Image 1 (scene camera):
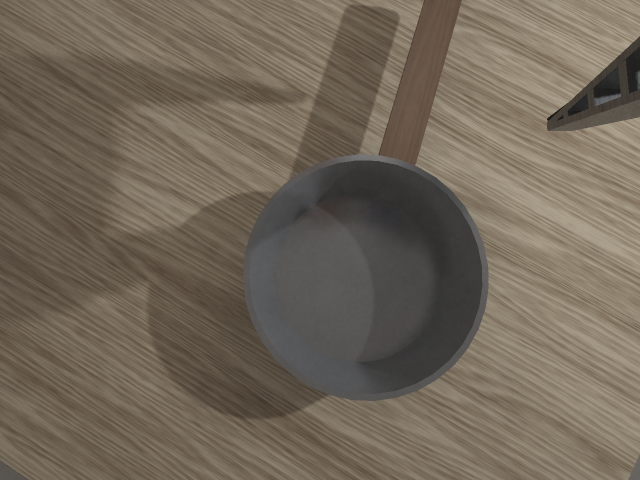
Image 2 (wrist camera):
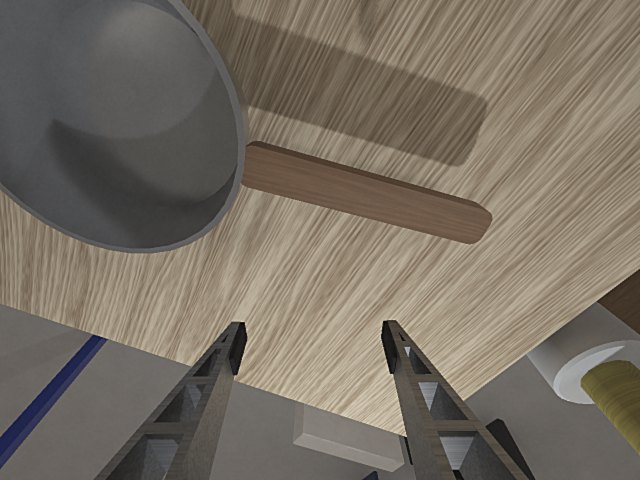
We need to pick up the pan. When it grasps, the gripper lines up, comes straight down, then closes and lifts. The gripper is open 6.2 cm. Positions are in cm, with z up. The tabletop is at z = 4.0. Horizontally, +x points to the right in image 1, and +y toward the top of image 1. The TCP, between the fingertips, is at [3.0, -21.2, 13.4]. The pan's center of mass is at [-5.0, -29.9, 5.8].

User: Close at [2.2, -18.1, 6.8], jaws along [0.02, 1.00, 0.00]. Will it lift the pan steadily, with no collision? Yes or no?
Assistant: No
